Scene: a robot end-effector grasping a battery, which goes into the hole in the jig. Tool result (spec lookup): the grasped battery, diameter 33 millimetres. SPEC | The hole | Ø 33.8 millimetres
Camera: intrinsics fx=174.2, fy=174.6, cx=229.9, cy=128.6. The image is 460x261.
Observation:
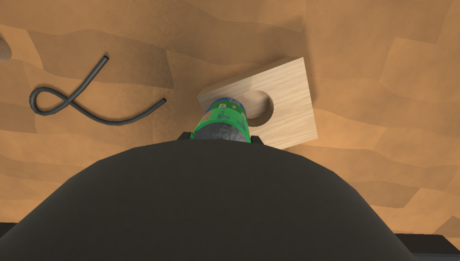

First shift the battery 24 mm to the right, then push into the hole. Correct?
Not yet. Swing the battery's rear end 4° away from the viewer, pivoting on its tip. Then make that move, and guide it straight in.
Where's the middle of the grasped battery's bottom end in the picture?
[226, 116]
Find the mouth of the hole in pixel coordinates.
[254, 109]
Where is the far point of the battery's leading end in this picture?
[230, 134]
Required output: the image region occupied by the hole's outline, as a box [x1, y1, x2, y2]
[235, 89, 273, 127]
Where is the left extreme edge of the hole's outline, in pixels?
[235, 112]
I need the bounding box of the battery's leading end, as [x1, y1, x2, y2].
[207, 97, 246, 134]
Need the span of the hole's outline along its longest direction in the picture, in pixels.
39
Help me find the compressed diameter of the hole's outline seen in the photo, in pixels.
36
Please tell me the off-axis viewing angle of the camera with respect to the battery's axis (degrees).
17
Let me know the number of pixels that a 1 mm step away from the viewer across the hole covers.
1.1
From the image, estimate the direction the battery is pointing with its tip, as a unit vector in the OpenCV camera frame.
[0.04, -0.35, 0.94]
